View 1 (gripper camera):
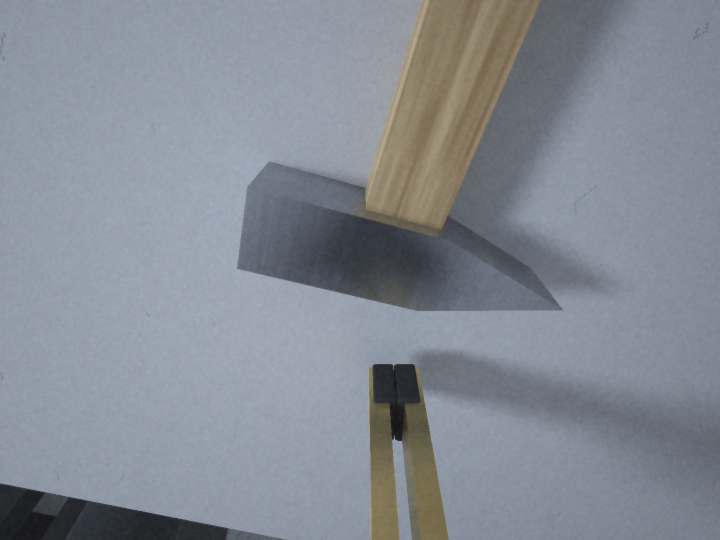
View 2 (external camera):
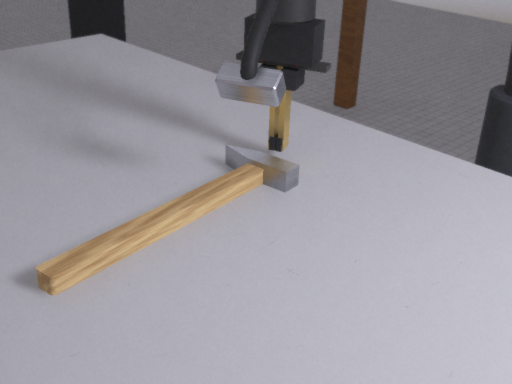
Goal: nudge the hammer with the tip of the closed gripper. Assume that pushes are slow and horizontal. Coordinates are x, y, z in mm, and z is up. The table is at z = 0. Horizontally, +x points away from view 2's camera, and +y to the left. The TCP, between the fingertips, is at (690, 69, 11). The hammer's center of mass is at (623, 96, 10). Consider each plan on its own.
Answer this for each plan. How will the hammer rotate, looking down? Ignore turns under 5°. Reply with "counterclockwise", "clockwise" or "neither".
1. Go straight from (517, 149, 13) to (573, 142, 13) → clockwise
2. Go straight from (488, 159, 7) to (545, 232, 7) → clockwise
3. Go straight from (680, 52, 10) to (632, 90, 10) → neither
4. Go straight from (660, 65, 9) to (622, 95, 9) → neither
